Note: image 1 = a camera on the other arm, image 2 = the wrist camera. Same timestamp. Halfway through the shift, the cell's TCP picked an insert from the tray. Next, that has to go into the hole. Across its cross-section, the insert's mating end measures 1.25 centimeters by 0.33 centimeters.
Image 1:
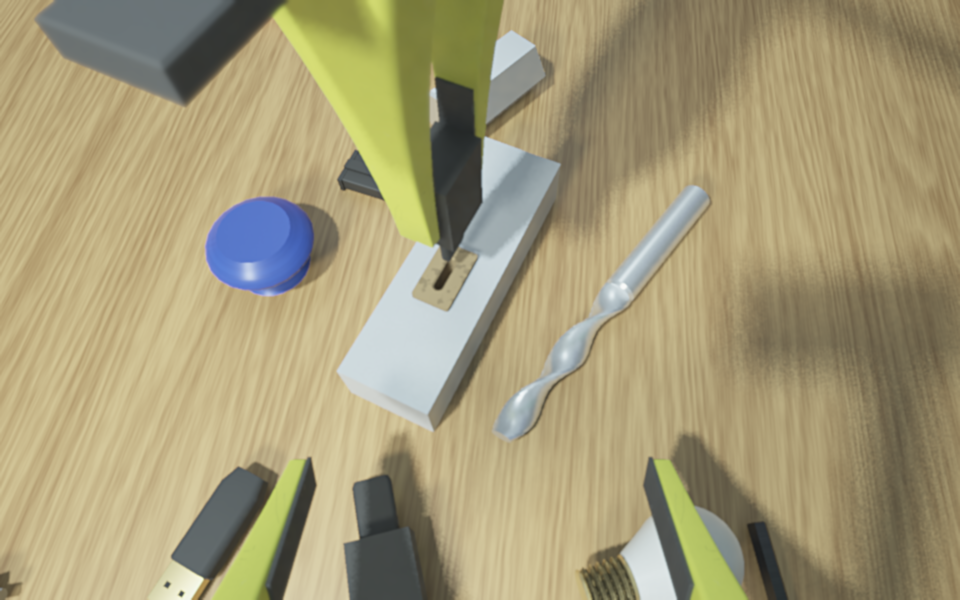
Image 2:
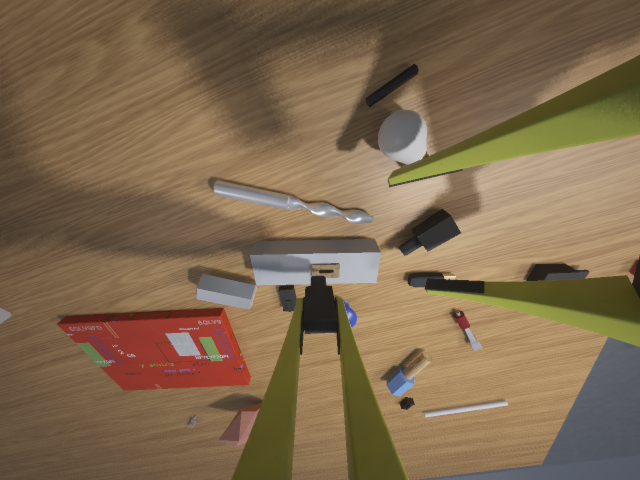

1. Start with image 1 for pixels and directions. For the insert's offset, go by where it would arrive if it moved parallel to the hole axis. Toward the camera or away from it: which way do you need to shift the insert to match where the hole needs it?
Toward

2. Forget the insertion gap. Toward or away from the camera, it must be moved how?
Toward the camera

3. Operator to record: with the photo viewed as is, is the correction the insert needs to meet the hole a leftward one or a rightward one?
Leftward

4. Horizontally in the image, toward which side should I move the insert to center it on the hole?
The left.

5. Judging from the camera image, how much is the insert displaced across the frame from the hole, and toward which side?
4.1 mm toward the right
